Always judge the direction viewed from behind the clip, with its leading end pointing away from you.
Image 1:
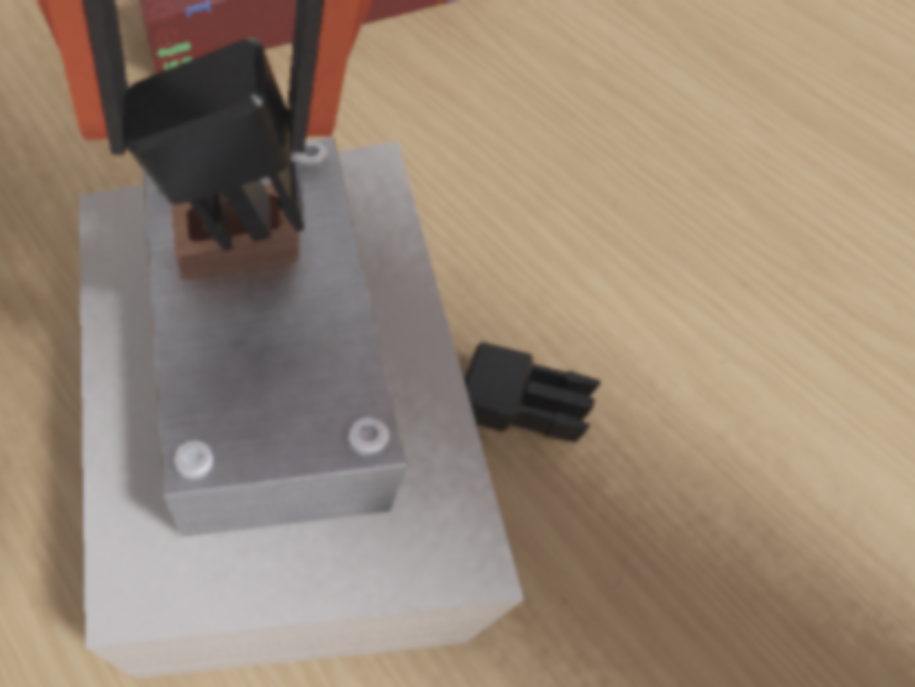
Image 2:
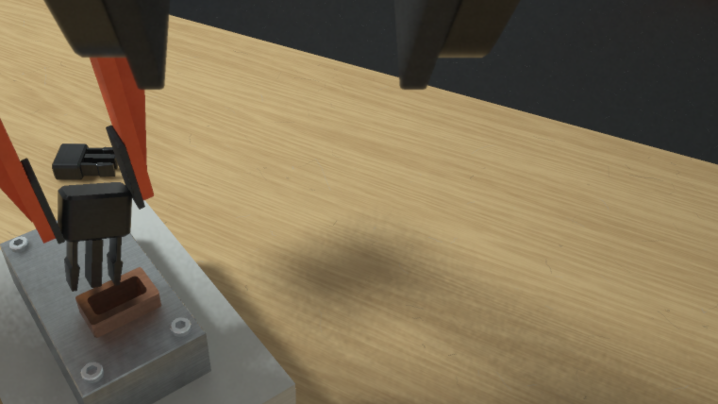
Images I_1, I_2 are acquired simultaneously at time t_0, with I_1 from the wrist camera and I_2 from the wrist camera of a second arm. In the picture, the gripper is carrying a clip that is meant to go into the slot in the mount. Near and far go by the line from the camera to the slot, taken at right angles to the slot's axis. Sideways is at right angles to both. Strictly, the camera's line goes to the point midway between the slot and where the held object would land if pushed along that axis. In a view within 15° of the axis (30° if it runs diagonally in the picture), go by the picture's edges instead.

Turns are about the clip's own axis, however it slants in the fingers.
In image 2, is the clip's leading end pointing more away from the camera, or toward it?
away

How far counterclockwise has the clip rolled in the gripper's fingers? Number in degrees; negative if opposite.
3

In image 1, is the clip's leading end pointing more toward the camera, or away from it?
away
